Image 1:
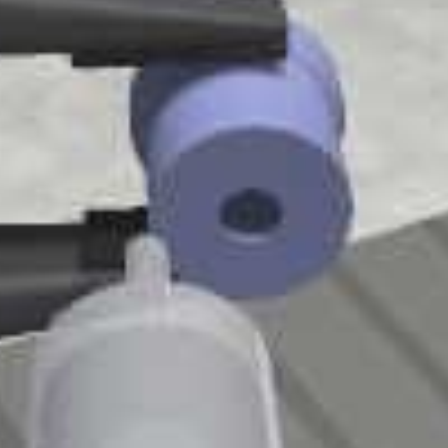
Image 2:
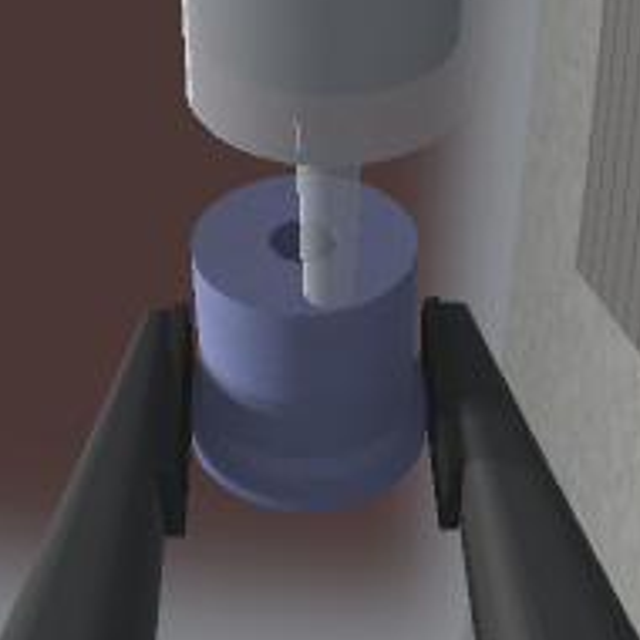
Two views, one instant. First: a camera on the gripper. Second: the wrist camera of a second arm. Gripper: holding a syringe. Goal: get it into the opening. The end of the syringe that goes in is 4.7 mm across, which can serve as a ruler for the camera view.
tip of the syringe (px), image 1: [145, 252]
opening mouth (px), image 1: [250, 216]
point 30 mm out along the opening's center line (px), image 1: [278, 414]
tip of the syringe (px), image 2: [328, 291]
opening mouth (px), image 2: [304, 240]
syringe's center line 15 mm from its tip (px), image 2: [328, 132]
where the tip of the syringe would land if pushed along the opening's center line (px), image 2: [328, 316]
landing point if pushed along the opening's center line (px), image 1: [145, 236]
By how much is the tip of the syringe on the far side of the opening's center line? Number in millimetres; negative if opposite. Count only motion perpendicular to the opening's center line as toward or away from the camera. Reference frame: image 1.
+1
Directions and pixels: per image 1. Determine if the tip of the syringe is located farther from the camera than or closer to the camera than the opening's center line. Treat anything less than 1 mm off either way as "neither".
farther
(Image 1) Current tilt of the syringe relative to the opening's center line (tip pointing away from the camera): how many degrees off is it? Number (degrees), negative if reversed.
-0.7
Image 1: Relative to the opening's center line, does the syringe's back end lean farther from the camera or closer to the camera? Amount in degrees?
0.7° farther
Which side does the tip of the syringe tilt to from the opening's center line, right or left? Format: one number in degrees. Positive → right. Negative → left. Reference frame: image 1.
-0.1
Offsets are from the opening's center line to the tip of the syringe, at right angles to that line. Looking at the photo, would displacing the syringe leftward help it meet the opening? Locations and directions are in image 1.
No
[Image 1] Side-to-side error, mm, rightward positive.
-10 mm
